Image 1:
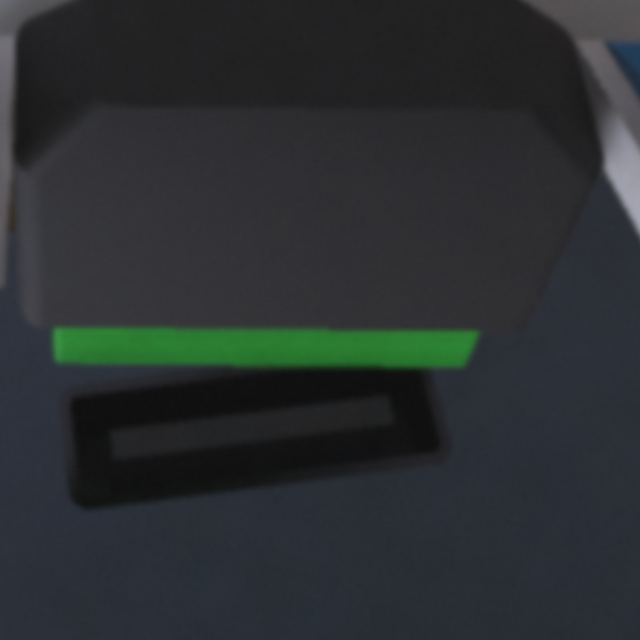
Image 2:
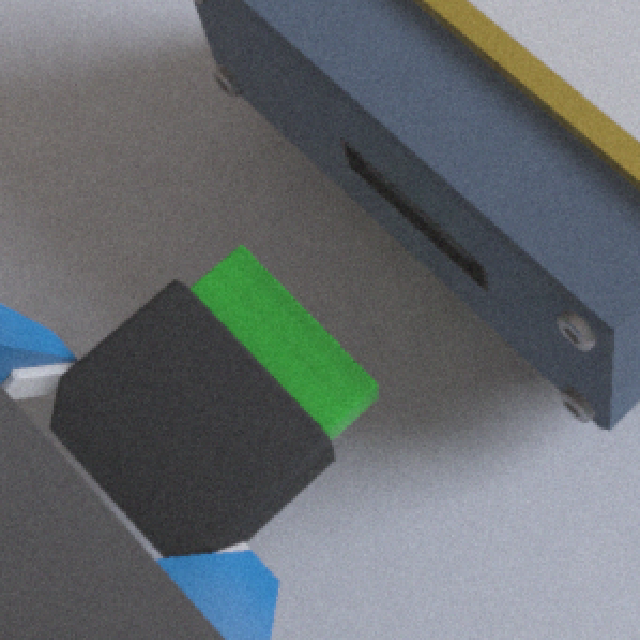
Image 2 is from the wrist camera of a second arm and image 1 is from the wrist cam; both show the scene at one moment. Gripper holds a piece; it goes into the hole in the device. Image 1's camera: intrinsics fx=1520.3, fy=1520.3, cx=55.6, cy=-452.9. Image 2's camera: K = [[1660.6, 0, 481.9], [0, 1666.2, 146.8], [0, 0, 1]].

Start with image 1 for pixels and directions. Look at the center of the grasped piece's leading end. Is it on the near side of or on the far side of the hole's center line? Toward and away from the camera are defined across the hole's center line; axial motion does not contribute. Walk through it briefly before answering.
Image 1: leading end at (256, 314), hole at (253, 423)
Image 2: leading end at (309, 320), hole at (413, 214)
Let g be the gap along the axis, d the offset away from image 1's camera, and s the offset to the right in image 1
s ≈ -1.6 mm
In image 1 it looks 7.4 mm out along the axis: 0.33 g + 0.94 d + 0.01 s = 7.4
In image 2 it looks 23.2 mm out along the axis: 0.97 g + 0.26 d = 23.2
Solving: g = 24.1 mm, d = -0.6 mm
So: near side
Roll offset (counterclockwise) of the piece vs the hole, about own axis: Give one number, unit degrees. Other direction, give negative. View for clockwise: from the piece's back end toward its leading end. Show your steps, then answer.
Across its leading end, its midline runs from (55, 312) to (458, 316)
Matched to the hole, that would run from (56, 338) to (452, 290)
So it's rolled about 7° clockwise
So: -7
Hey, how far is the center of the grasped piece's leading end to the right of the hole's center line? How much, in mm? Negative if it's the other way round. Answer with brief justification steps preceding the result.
Leading end at (256, 314), hole at (253, 423)
Gap along the axis ≈ 24.2 mm
Pushed straight in, it lands at (233, 426)
Its miss has a component of 19.0 px left
Scale that way ≈ 11.57 px/mm
Offset = 19.0 / 11.57 = 1.6 mm
So: -1.6
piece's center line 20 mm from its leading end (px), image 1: (280, 196)
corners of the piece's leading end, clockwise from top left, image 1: (55, 263), (449, 267), (467, 367), (54, 363)
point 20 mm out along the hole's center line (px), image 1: (273, 333)
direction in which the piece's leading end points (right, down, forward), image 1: [0.00, 0.75, 0.66]
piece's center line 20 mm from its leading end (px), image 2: (212, 406)
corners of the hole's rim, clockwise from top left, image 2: (343, 141), (482, 266), (484, 288), (349, 165)
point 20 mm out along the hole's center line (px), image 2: (322, 295)
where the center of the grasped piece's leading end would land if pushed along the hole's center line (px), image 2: (421, 221)
